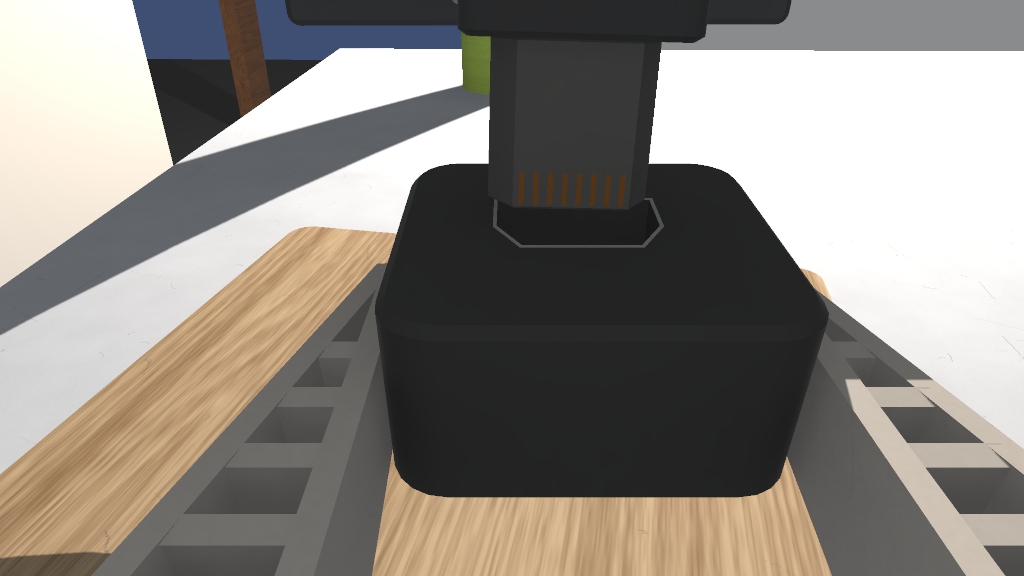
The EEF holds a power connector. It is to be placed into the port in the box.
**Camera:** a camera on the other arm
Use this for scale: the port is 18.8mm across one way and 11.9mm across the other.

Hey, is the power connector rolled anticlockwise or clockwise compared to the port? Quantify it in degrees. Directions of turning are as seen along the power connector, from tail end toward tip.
anticlockwise, 1°
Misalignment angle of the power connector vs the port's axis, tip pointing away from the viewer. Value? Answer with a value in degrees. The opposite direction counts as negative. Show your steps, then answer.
If it were straight, the power connector would be seen about 66° from end-on
It's seen about 76° from end-on
Its tail end leans 76 - 66 = 10° away from the viewer, so its tip points toward the viewer
So: -10
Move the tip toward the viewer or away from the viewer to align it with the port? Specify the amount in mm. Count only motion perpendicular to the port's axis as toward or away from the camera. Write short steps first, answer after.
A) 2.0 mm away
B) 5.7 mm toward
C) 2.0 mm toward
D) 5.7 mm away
Tip at (565, 196), port at (577, 221)
Gap along the axis ≈ 2.1 mm
Pushed straight in, it lands at (564, 213)
Its miss has a component of 7.6 px away from the viewer
Scale that way ≈ 3.71 px/mm
Offset = 7.6 / 3.71 = 2.0 mm
So: C
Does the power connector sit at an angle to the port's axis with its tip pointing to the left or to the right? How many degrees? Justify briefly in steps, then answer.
Tip at (565, 196)
10 mm back along its center line: (571, 109)
If it were straight, that would be at (569, 112)
The difference has a component of 1.2 px to the right
At about 9.05 px/mm, that's 1.2 / 9.05 = 0.1 mm
Its tail end leans asin(0.1 / 10) = 1° that way, so its tip points to the left
So: left, 1°
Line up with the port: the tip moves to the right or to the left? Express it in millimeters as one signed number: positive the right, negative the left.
1.5
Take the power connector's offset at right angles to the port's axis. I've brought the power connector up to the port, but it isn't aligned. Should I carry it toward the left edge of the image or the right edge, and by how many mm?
The right edge, 1.5 mm
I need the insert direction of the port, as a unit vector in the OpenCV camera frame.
[0.00, 0.84, 0.54]
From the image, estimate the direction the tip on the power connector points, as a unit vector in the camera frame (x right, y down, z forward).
[-0.03, 0.92, 0.39]
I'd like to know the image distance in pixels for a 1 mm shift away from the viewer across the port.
3.8
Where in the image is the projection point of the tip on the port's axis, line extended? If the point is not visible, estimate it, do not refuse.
(578, 204)
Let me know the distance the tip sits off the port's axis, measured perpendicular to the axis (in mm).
2.6 mm
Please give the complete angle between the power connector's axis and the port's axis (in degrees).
10°
